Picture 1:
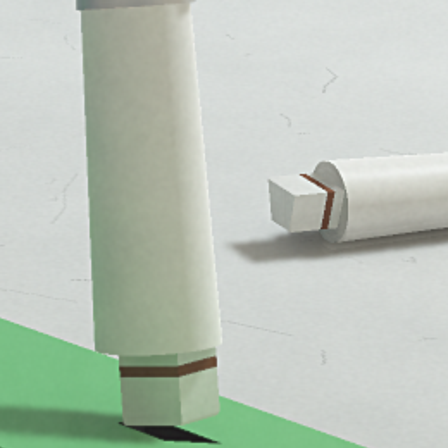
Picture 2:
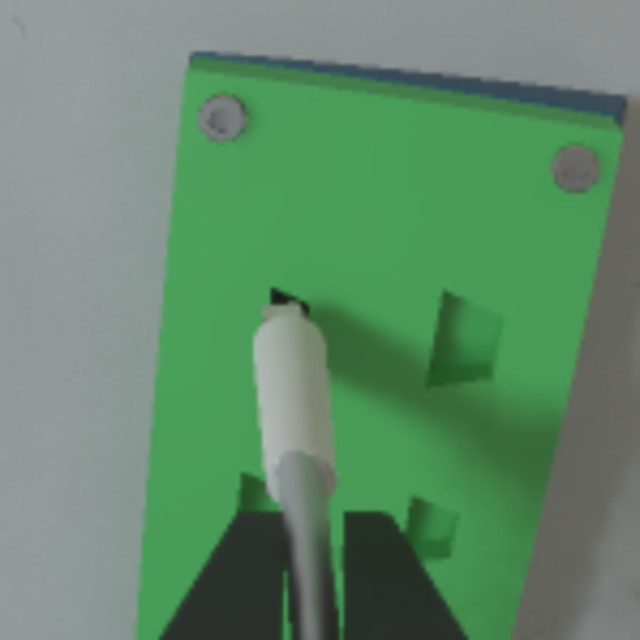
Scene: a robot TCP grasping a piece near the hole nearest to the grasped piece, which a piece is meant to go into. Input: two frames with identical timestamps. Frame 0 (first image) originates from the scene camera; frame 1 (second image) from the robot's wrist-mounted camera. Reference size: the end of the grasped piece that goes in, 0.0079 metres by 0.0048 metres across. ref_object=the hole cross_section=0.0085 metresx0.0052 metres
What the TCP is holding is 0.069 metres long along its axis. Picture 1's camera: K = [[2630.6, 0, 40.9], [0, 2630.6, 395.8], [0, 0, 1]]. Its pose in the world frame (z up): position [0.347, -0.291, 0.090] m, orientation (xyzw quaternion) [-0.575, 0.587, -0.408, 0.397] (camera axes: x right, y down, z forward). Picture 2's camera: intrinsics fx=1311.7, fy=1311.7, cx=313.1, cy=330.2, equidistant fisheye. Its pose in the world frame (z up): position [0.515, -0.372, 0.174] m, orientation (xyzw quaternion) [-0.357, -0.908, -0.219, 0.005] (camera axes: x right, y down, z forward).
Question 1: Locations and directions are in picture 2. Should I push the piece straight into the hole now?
No. Swing the piece's tail end 9° left and 11° toward the camera, pivoting on its tip. Twist it 23° clockwise, as seen from its tail end. Then guide it straight in.

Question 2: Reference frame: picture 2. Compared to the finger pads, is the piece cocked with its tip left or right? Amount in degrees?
Left, 4°

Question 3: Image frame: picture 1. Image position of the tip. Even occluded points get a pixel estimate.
(163, 420)

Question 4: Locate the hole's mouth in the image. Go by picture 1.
(163, 430)

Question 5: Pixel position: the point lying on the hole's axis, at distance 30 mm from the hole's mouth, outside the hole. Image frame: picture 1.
(230, 57)

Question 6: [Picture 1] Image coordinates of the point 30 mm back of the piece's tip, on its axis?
(137, 41)

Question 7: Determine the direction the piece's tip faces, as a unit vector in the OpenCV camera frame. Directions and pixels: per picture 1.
[0.07, 0.98, 0.17]

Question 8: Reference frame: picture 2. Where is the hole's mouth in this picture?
(287, 319)

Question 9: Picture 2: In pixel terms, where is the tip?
(287, 322)

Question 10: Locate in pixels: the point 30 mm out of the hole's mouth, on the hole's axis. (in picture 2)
(268, 416)

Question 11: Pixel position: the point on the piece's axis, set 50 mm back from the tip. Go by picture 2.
(311, 590)

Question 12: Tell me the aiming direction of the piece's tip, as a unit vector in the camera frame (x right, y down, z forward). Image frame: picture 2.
[-0.07, -0.56, 0.83]

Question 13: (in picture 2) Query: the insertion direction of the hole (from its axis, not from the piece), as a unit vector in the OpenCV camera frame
[0.05, -0.37, 0.93]

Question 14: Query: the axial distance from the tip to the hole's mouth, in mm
1 mm

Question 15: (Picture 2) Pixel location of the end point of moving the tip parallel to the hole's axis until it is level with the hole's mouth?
(287, 320)

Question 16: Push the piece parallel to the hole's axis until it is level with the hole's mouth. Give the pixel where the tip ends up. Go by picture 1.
(161, 430)
